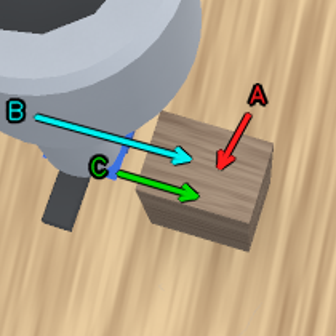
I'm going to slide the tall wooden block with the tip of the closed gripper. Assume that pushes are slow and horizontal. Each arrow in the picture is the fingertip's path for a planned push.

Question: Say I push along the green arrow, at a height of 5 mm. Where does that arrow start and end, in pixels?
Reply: From (119, 173) to (195, 196)

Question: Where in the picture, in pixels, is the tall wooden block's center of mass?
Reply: (207, 186)

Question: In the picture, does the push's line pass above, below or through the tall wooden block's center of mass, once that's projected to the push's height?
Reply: Through it

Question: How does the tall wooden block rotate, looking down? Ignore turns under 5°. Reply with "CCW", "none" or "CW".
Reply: none
